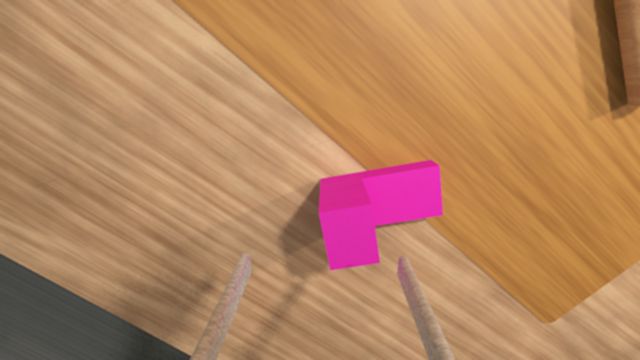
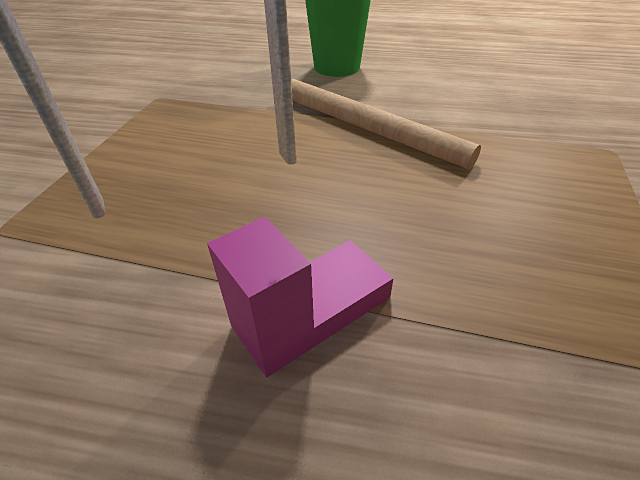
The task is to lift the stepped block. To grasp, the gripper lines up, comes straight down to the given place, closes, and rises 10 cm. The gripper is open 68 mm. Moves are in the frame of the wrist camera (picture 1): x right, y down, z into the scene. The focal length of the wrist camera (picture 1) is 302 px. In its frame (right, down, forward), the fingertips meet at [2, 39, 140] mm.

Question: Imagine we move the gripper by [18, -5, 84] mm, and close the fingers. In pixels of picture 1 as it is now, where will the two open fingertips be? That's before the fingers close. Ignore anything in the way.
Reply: [301, 225] and [393, 226]

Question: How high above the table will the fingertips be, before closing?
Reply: 25 mm

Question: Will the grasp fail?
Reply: No

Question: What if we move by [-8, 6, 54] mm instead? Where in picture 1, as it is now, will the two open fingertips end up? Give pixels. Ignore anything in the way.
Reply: [258, 250] and [364, 252]

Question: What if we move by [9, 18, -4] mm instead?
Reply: [268, 305] and [419, 308]

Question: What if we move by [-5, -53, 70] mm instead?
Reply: [266, 160] and [364, 161]

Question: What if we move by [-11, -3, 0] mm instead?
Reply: [226, 258] and [373, 260]
